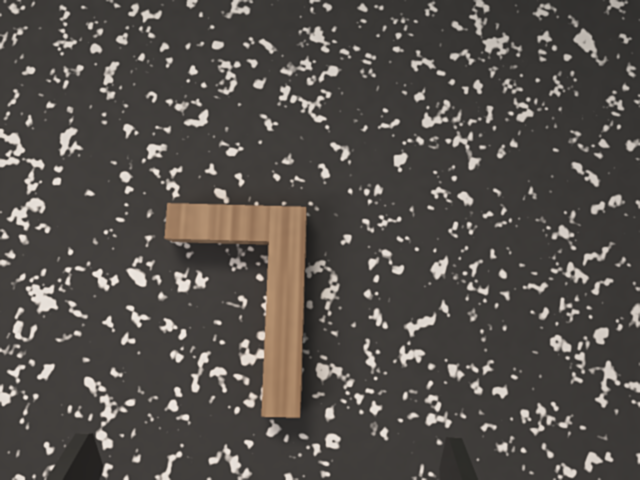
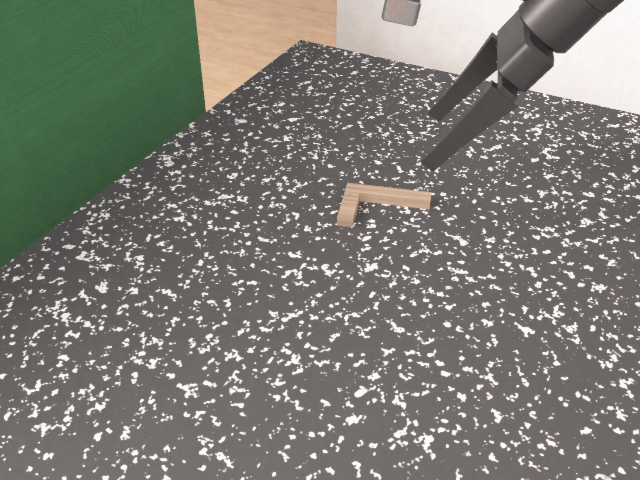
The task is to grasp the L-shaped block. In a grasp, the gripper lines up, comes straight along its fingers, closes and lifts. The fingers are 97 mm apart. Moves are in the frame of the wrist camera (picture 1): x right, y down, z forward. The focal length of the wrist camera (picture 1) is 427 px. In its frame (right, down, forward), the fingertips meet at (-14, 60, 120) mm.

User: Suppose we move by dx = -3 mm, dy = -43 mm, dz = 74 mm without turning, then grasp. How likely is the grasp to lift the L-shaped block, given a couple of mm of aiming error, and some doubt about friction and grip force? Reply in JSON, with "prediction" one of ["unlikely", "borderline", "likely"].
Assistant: {"prediction": "borderline"}

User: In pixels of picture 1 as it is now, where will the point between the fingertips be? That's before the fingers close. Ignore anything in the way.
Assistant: (283, 276)

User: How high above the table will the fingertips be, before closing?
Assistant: 13 mm
